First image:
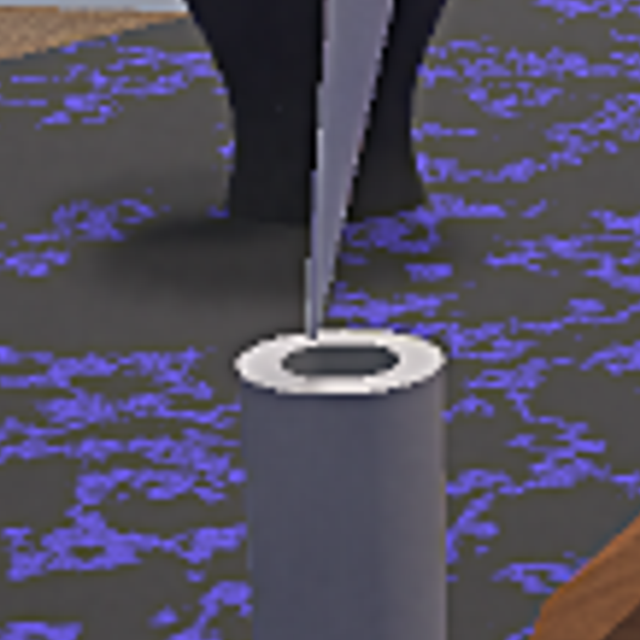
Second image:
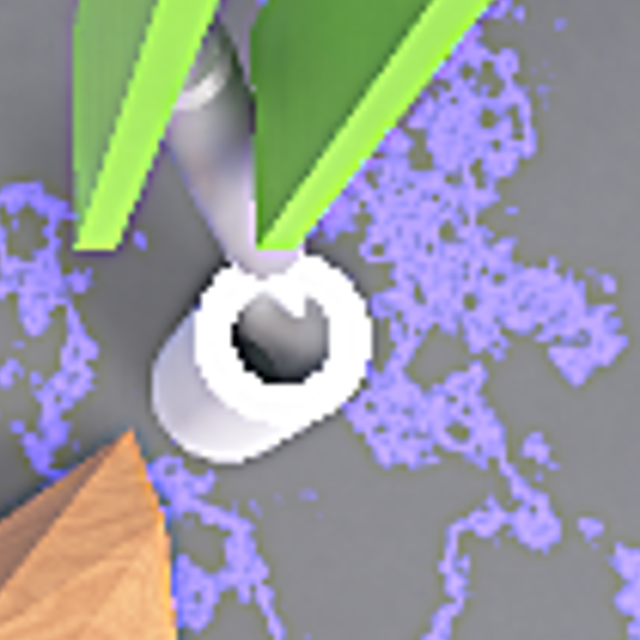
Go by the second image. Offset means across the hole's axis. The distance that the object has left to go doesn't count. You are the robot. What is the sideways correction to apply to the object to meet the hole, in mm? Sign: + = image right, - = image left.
-1 mm
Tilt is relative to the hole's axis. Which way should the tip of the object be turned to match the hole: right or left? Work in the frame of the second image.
Left
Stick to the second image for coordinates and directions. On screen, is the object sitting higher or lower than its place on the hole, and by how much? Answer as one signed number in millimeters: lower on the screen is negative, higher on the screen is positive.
+3 mm
